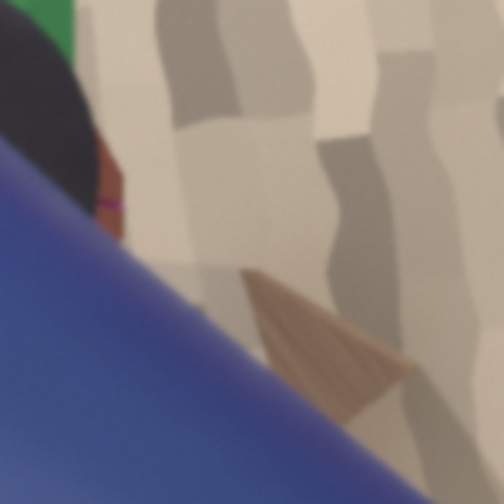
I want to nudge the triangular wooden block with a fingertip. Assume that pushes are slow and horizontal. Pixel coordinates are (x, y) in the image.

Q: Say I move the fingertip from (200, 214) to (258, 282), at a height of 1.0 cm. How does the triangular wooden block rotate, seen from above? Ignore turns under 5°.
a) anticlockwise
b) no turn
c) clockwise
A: b
